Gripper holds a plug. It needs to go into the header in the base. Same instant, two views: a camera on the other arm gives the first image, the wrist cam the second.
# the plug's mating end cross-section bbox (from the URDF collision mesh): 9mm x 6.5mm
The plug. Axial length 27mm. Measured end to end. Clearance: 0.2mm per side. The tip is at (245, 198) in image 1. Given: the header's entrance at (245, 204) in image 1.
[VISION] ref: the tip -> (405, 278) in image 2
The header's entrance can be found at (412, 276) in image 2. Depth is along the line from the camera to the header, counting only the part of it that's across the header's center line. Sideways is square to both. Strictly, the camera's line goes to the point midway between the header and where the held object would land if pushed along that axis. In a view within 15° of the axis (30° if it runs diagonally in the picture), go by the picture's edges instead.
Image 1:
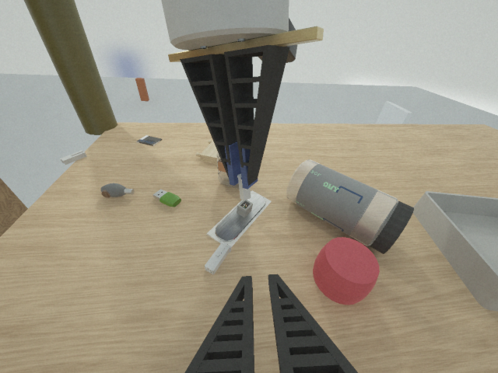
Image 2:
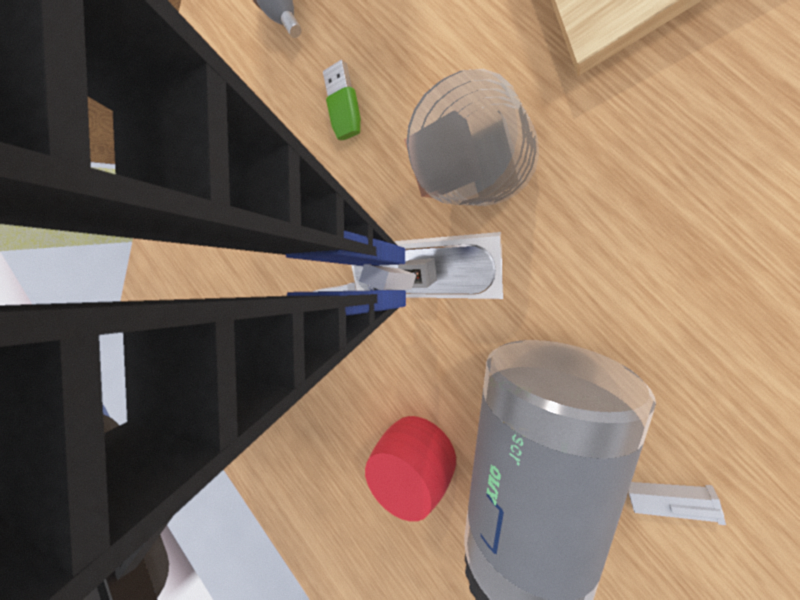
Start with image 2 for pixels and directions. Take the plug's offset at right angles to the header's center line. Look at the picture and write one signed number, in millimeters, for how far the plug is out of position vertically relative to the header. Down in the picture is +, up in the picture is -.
-0.9 mm

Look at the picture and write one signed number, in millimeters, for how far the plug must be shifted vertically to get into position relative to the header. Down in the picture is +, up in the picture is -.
+0.9 mm

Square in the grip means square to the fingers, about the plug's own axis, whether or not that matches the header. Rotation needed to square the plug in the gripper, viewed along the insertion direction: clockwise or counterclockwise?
Counterclockwise

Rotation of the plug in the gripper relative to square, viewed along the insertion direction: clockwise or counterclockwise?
Clockwise

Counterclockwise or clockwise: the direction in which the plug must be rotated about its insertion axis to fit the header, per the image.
counterclockwise

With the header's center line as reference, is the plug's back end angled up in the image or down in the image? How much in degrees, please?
Up, 13°

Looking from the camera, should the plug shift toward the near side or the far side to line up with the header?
Far side

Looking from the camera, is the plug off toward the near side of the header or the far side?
Near side

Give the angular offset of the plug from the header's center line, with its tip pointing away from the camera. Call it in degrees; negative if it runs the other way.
12

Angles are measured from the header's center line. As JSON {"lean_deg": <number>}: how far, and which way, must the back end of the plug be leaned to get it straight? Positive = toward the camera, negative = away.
{"lean_deg": -12}
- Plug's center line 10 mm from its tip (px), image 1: (244, 190)
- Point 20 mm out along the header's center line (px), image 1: (247, 191)
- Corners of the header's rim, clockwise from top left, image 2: (402, 269), (420, 268), (422, 283), (404, 284)
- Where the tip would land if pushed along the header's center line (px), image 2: (413, 273)
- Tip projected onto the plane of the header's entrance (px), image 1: (244, 203)

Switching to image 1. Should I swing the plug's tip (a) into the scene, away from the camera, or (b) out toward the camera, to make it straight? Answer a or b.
a

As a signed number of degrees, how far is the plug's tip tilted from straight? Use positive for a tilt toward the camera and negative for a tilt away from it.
+12°
